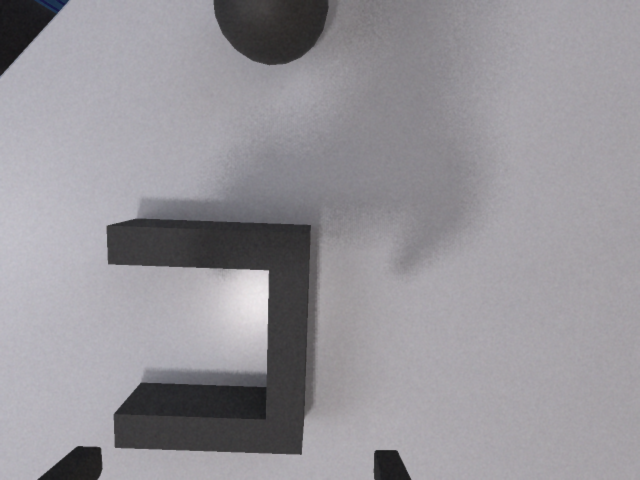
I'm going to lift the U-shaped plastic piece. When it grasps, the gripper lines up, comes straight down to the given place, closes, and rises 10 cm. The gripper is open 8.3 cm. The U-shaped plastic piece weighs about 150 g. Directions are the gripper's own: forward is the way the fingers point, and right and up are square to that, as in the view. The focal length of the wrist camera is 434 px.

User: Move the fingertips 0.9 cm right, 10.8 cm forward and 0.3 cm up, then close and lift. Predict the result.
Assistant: It's held firmly, and lifts cleanly.

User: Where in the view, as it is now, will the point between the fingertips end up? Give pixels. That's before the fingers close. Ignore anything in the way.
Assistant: (292, 326)

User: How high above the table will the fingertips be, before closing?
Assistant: 0.8 cm

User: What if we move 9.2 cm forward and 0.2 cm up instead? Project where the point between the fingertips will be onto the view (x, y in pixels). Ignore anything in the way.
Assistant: (271, 339)

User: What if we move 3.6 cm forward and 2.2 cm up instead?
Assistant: (254, 346)

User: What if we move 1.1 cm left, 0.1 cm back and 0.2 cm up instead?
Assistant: (202, 454)
